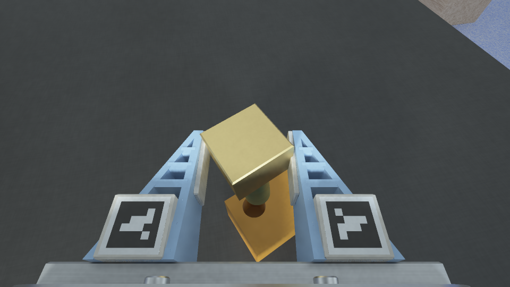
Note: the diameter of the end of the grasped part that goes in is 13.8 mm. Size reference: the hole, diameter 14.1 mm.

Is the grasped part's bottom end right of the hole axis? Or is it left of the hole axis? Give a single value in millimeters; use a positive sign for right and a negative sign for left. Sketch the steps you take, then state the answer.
Lower end at (257,192), hole at (254,206)
Gap along the axis ≈ 21.8 mm
Pushed straight in, it lands at (256,206)
Its miss has a component of 2.9 px right
Scale that way ≈ 1.63 px/mm
Offset = 2.9 / 1.63 = 1.8 mm
Answer: 1.8
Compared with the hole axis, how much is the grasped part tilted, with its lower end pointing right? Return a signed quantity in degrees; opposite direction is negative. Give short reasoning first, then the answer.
Lower end at (257,192)
50 mm back along its center line: (245,142)
If it were straight, that would be at (258,136)
The difference has a component of 13.0 px left
At about 2.81 px/mm, that's 13.0 / 2.81 = 4.6 mm
Its back end leans asin(4.6 / 50) = 5° that way, so its lower end points right
Answer: 5
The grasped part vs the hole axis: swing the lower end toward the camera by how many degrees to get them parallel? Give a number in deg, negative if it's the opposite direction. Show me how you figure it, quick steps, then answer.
If it were straight, the grasped part would be seen about 23° from end-on
It's seen about 21° from end-on
Its back end leans 23 - 21 = 2° toward the camera, so its lower end points away from the camera
Answer: 2
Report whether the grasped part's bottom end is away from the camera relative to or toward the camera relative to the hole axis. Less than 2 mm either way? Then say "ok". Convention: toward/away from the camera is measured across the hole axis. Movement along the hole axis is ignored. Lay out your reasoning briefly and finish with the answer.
Lower end at (257,192), hole at (254,206)
Gap along the axis ≈ 21.8 mm
Pushed straight in, it lands at (256,206)
Its miss has a component of 0.5 px toward the camera
Scale that way ≈ 1.59 px/mm
Offset = 0.5 / 1.59 = 0.3 mm
Answer: ok
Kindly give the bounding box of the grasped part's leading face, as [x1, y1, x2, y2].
[244, 180, 270, 205]
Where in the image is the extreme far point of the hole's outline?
(254,195)
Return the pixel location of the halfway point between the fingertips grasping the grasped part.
(248,138)
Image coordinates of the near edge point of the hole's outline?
(253,217)
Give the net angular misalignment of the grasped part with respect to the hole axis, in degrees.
6°
